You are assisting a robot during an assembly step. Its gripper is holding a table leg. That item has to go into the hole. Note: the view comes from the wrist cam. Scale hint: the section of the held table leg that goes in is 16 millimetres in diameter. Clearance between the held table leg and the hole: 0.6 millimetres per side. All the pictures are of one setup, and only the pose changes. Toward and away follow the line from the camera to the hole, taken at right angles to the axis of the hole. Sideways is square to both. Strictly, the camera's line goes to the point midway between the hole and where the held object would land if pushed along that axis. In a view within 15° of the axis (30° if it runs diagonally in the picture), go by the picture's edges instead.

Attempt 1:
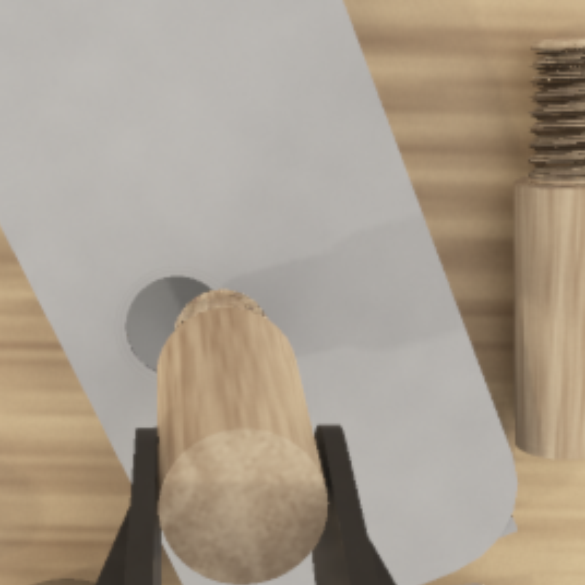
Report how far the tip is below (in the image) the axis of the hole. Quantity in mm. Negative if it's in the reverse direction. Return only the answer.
-0.1
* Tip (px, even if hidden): (222, 336)
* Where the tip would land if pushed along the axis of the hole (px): (221, 327)
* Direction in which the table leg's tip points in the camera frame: [-0.02, -0.36, 0.93]

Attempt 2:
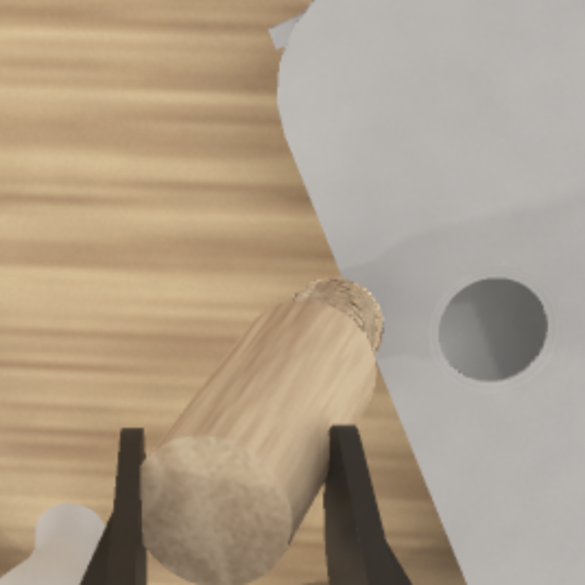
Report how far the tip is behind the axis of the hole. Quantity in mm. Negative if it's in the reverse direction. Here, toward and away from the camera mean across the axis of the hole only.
-10.8
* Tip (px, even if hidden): (335, 324)
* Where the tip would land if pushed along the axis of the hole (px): (335, 321)
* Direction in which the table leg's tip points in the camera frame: [0.28, -0.39, 0.88]

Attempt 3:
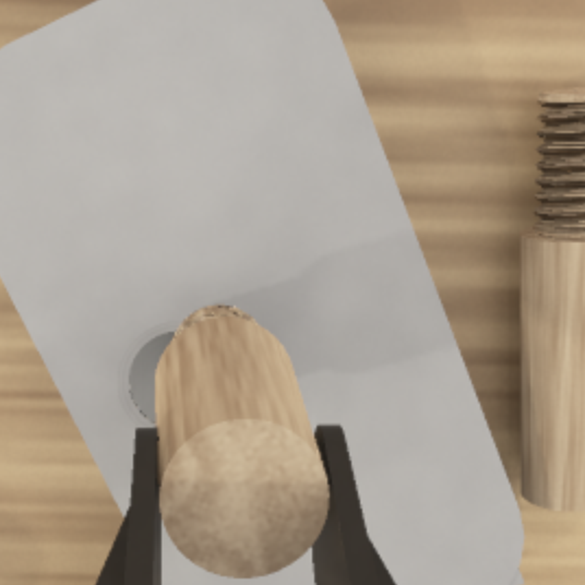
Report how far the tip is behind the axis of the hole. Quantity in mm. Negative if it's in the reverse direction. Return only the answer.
-5.2
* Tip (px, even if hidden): (218, 351)
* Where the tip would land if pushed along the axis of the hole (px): (218, 350)
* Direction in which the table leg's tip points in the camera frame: [-0.03, -0.32, 0.95]

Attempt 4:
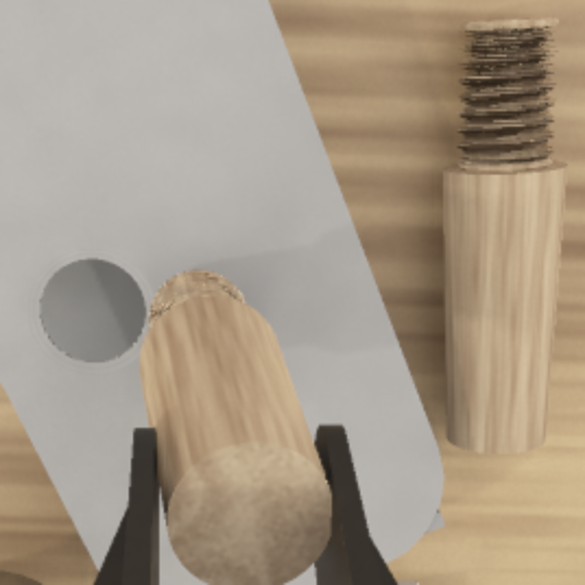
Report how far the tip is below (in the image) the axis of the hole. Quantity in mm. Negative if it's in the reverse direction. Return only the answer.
0.1
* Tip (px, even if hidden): (197, 316)
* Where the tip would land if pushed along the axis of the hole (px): (197, 313)
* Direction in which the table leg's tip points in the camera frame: [-0.09, -0.42, 0.90]

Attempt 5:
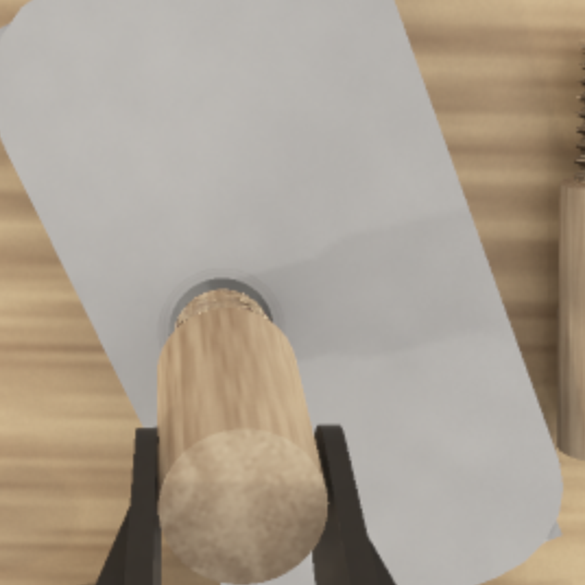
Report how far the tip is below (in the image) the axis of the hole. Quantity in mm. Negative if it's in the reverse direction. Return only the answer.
0.0
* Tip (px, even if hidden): (222, 335)
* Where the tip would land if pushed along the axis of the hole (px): (221, 331)
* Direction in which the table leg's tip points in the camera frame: [-0.02, -0.36, 0.93]

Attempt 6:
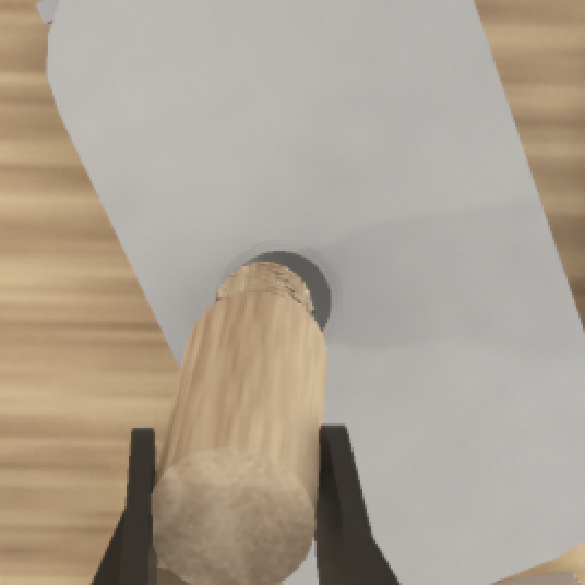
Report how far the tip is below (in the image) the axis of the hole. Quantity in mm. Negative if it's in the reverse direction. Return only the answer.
0.2
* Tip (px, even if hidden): (263, 308)
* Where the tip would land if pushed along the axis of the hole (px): (263, 306)
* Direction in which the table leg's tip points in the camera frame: [0.09, -0.44, 0.89]

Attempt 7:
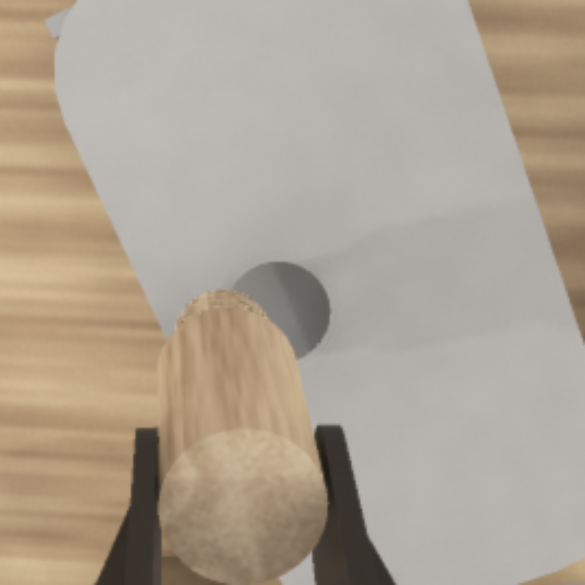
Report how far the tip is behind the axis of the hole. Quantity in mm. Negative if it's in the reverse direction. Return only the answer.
4.0
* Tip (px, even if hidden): (222, 335)
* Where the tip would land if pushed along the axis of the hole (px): (224, 327)
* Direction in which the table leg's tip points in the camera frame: [-0.02, -0.36, 0.93]

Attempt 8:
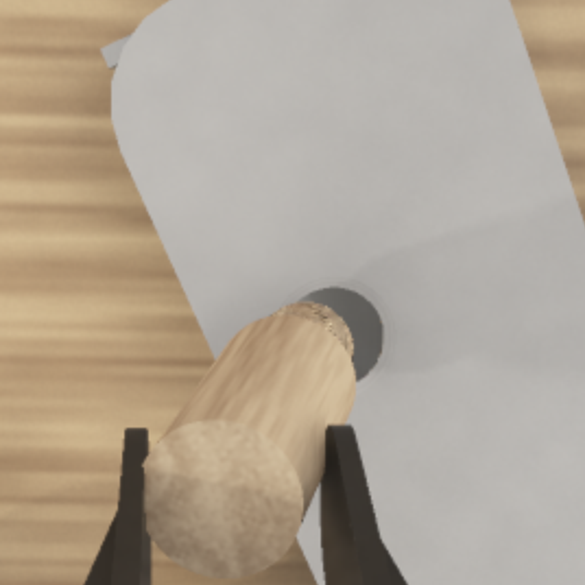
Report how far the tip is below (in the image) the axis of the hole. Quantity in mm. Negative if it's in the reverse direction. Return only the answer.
0.6
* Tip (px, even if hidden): (305, 348)
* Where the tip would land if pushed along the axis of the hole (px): (303, 344)
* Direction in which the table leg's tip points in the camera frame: [0.20, -0.32, 0.92]
